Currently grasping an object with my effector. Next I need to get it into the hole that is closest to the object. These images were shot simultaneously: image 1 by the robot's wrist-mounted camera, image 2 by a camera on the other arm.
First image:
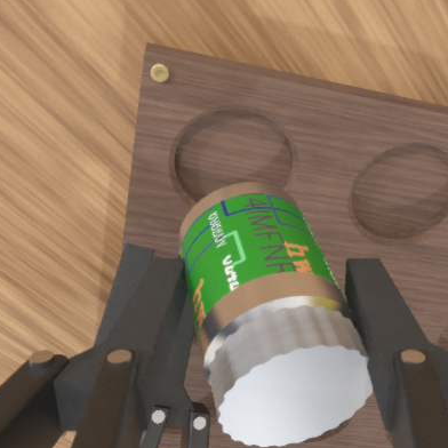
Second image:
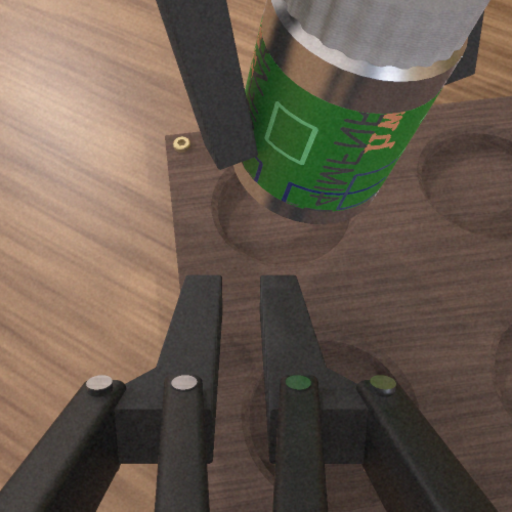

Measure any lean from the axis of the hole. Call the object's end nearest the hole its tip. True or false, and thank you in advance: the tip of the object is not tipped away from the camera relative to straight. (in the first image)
True

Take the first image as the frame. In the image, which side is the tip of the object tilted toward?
Left

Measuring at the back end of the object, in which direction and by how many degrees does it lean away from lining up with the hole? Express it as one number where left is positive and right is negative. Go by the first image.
-9°

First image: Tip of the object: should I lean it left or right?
Right.

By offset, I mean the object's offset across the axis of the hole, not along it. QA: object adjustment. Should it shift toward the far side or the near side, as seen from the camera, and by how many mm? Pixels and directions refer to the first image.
Near side, 8 mm

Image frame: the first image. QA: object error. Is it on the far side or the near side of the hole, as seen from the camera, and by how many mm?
Far side, 8 mm
